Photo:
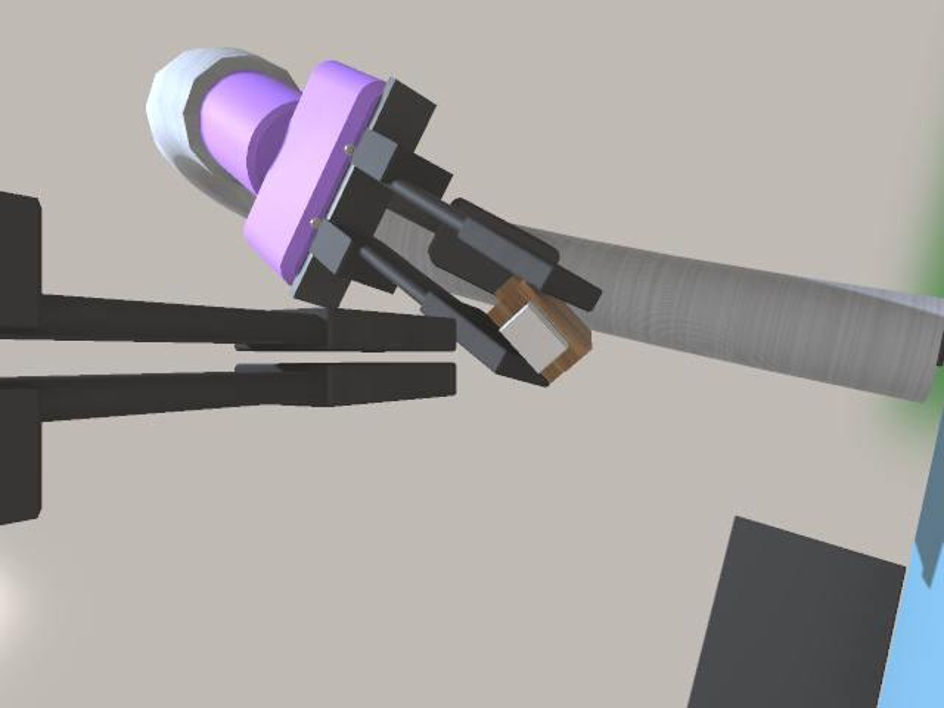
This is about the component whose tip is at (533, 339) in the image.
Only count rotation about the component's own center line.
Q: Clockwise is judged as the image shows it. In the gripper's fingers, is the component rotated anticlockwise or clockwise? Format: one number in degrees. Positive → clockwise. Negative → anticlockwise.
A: 19
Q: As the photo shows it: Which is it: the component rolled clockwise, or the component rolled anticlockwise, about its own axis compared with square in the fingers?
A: Clockwise
